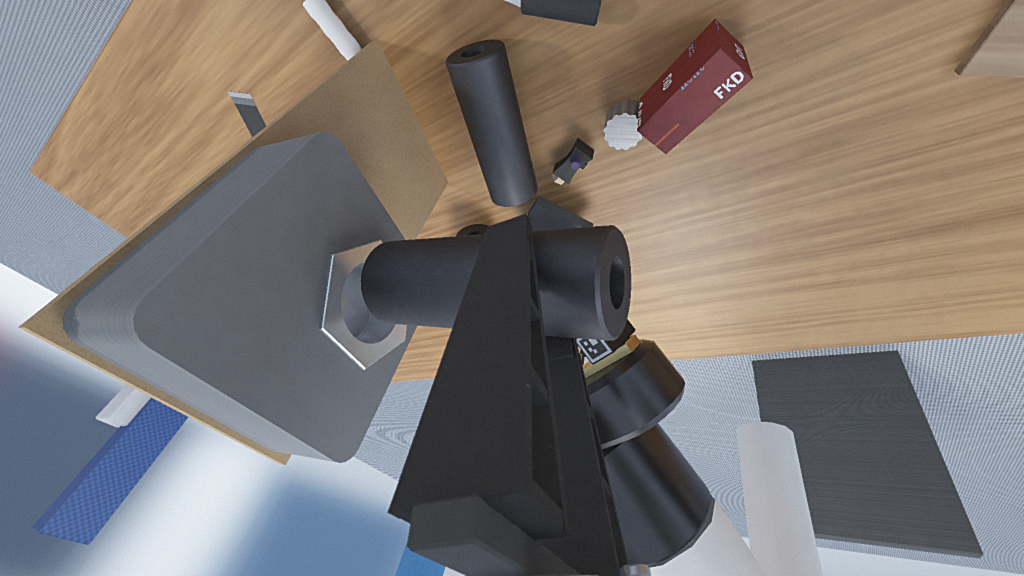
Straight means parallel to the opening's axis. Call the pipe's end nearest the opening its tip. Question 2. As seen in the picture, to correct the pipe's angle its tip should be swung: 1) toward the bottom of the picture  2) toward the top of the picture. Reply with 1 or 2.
1
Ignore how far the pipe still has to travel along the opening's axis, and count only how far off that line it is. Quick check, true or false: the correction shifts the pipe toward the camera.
False
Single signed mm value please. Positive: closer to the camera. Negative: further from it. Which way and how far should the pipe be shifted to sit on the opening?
-8
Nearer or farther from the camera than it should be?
nearer
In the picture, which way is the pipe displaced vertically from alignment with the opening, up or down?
Up
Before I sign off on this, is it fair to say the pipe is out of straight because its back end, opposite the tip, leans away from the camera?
No
